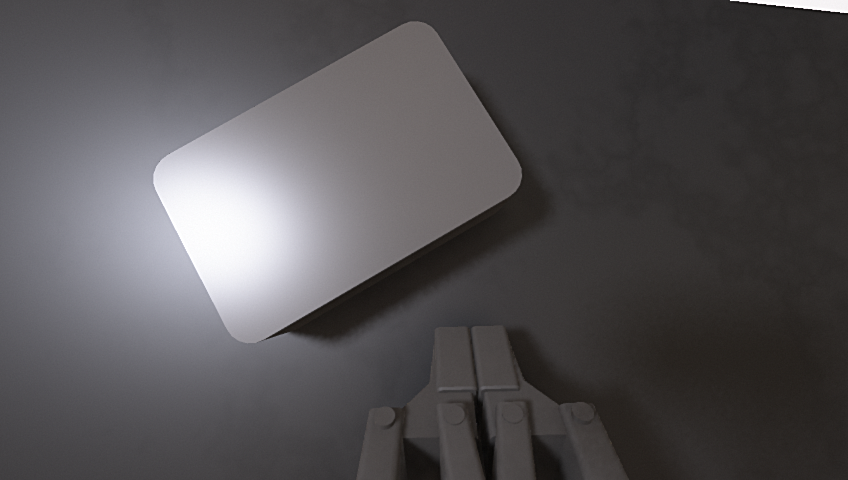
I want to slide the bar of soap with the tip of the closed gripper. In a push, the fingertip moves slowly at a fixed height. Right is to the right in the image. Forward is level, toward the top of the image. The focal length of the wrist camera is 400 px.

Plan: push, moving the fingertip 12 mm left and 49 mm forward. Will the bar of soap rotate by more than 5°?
Yes.
